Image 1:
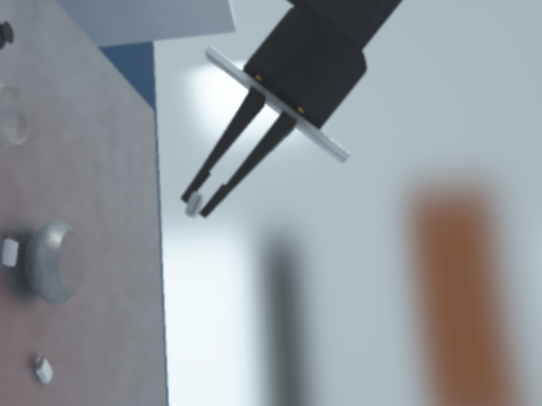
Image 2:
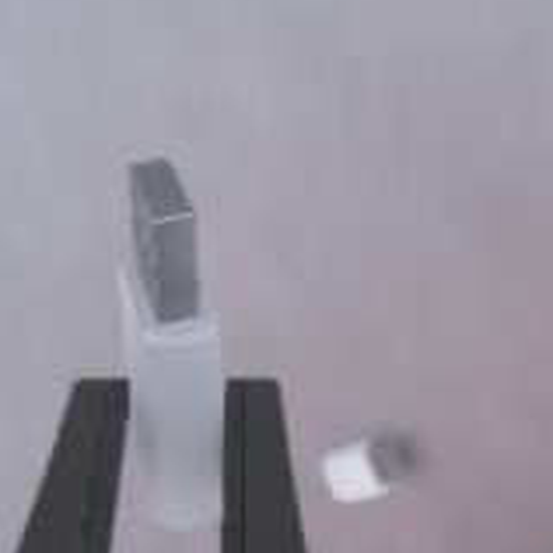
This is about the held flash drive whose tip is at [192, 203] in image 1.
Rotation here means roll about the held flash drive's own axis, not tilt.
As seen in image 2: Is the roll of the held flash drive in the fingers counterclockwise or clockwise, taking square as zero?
Counterclockwise
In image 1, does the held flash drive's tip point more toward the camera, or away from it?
Toward
